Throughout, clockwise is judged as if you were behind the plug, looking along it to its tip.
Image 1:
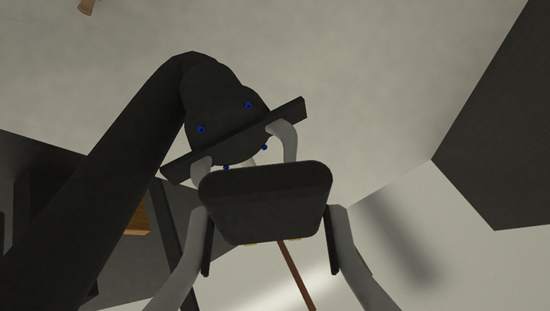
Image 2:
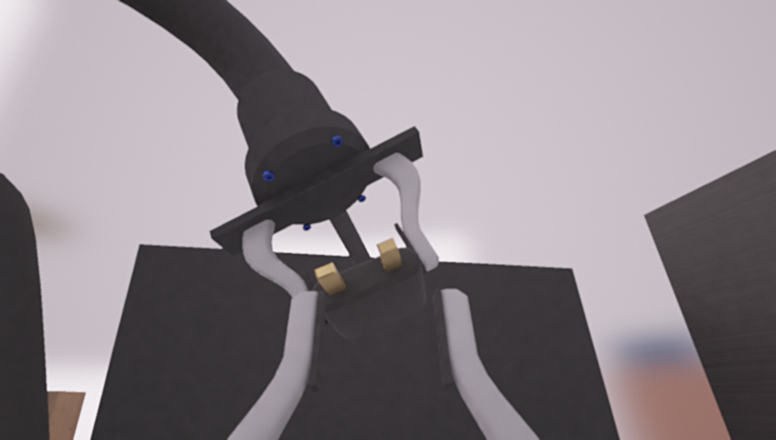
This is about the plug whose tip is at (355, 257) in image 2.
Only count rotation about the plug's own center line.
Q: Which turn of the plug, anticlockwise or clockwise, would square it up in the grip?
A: clockwise

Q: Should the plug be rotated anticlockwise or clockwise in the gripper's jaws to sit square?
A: clockwise
